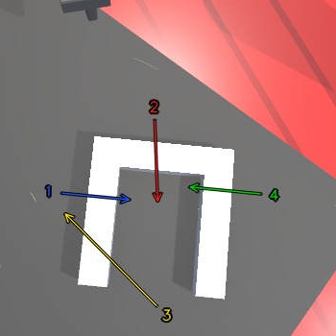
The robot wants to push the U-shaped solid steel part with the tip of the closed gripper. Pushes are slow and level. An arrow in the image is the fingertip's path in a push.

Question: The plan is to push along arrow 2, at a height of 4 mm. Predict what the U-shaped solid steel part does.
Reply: It slides along with almost no turn.
